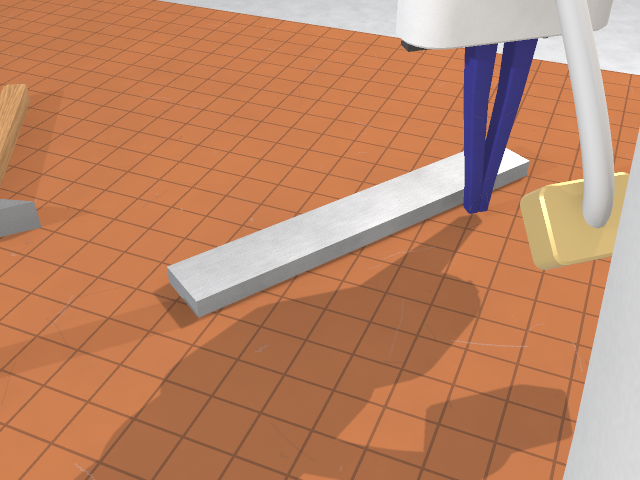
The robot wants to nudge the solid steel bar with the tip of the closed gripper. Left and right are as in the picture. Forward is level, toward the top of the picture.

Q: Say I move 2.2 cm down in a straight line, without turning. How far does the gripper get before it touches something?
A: About 0.7 cm
